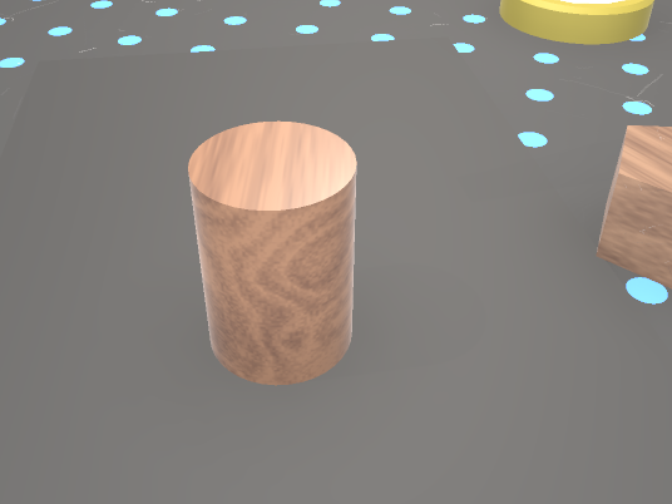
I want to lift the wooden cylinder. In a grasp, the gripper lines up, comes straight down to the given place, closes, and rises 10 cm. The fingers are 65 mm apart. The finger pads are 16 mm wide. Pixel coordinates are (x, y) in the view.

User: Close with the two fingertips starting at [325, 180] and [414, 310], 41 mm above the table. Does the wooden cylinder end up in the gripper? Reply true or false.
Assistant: false
